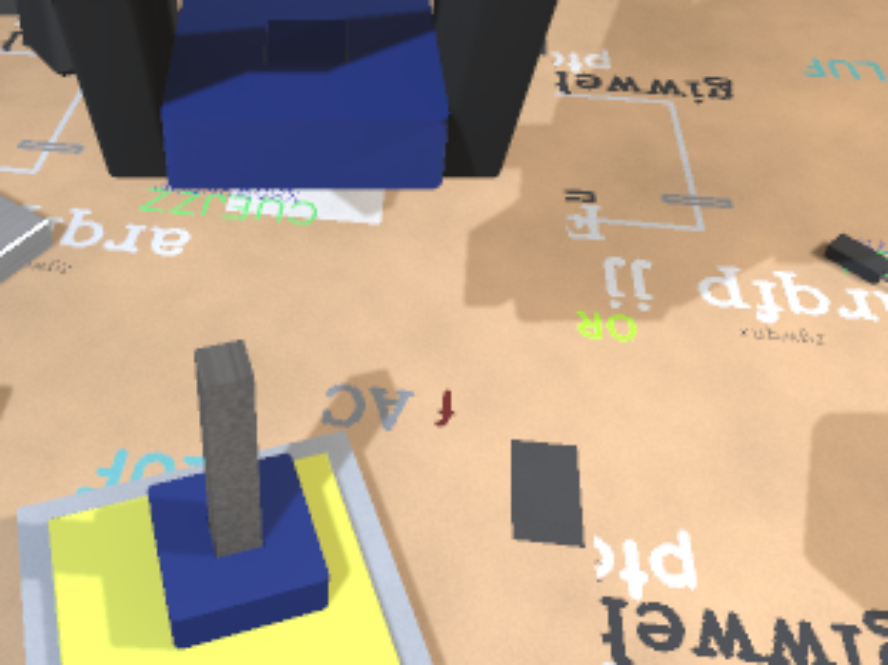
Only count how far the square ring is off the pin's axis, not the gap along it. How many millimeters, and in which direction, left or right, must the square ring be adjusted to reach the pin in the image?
12.8 mm, left
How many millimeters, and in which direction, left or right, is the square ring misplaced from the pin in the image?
12.8 mm, right
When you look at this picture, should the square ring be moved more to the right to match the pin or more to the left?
left
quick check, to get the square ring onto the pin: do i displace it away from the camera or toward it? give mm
away from the camera, 21.4 mm
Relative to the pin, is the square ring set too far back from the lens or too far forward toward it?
Too far forward toward the lens, 21.4 mm.
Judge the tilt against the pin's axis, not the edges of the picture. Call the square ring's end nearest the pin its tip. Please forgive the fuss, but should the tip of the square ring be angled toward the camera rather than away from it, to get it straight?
Yes
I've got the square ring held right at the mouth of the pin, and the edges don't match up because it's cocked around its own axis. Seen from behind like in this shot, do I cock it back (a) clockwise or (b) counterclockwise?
b
